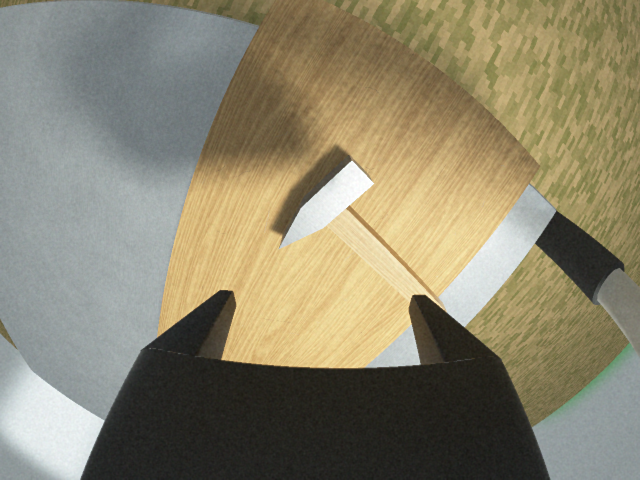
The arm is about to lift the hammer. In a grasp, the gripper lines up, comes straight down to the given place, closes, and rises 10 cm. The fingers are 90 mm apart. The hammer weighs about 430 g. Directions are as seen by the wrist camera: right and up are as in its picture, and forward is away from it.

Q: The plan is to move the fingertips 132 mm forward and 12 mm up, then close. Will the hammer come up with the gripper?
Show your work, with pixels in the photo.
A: Open fingertips: [275, 258] and [367, 260]
Their height above the table: 6 mm
Way in: a finger hits the hammer at [374, 269].
Answer: No

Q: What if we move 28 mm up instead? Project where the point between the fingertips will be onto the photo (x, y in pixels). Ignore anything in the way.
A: [322, 245]

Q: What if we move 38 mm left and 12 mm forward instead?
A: [252, 296]

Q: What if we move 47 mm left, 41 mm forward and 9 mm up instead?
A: [249, 273]

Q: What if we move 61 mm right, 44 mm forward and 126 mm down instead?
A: [396, 433]
